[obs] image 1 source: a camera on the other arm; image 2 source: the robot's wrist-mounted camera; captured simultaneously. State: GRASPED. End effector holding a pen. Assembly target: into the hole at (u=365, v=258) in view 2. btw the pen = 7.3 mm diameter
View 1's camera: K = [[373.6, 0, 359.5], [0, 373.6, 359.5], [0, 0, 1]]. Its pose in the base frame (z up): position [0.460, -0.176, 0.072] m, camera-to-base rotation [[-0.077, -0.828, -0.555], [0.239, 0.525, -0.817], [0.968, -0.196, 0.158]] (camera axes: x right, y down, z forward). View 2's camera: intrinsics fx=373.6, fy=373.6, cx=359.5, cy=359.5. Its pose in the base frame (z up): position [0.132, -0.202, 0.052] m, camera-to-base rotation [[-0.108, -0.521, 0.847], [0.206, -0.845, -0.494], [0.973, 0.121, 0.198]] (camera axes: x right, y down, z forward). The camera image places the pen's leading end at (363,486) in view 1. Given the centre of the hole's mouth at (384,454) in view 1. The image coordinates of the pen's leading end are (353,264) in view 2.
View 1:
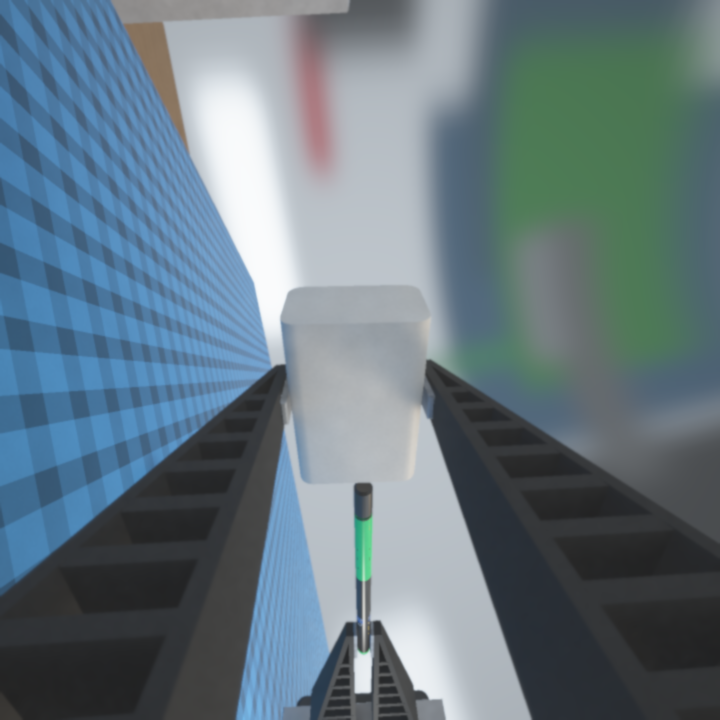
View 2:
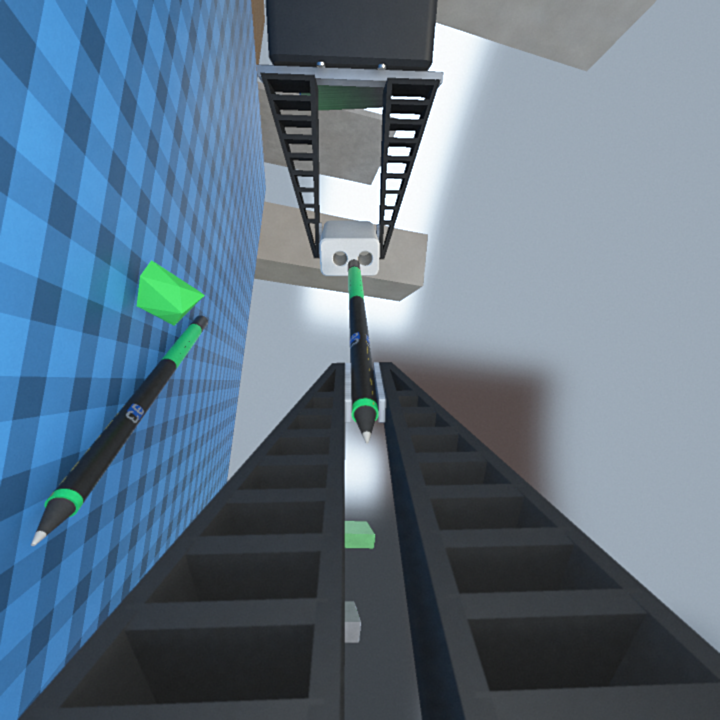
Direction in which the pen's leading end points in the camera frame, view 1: [-0.01, -0.84, -0.54]
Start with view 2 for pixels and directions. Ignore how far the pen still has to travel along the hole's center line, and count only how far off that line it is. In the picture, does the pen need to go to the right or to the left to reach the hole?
It needs to go to the right.
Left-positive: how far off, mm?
7 mm
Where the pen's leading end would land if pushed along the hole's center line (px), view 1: (363,457)
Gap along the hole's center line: 15 mm
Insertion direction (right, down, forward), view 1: [0.00, -0.84, -0.54]
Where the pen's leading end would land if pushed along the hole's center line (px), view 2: (353,257)
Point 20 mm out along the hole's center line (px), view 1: (382,492)
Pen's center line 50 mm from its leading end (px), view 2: (356,295)
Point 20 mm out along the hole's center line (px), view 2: (366,268)
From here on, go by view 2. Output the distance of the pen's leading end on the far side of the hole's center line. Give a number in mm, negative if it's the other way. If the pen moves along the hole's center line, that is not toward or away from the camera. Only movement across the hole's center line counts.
-2
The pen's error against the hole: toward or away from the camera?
Toward
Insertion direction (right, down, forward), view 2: [-0.03, -0.51, 0.86]
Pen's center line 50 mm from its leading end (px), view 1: (363,561)
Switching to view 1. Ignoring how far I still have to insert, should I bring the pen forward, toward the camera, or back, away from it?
I should bring it back.
